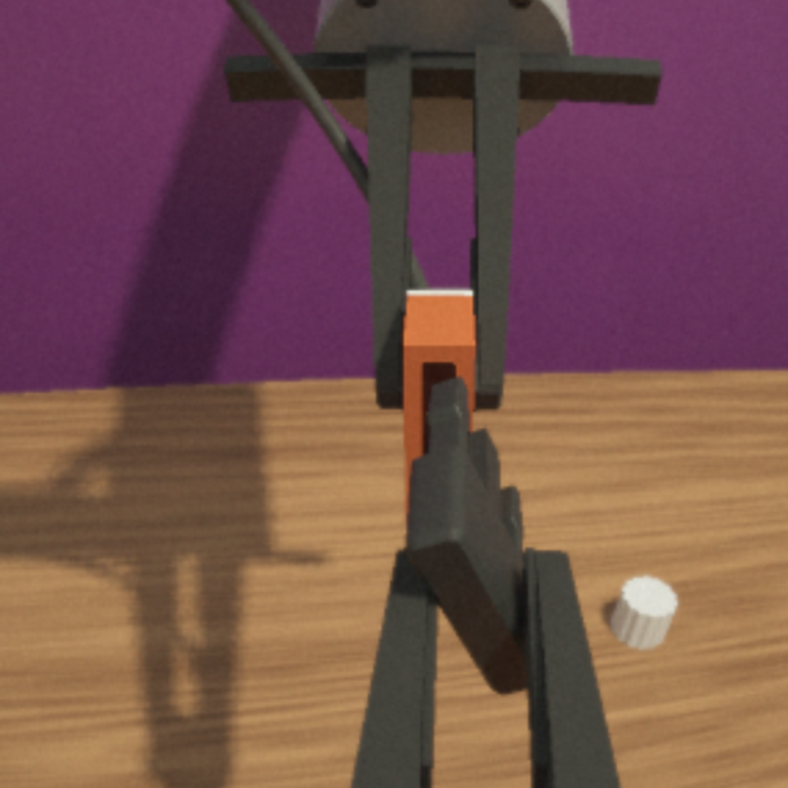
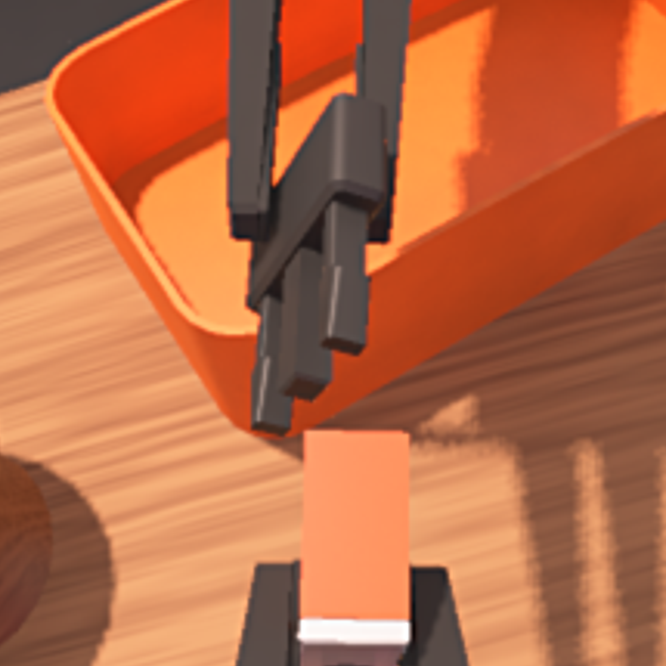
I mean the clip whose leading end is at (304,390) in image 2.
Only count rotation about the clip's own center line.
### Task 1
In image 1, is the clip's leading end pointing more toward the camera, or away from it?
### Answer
away
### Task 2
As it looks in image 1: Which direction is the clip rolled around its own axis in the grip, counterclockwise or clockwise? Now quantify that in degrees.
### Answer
23° counterclockwise
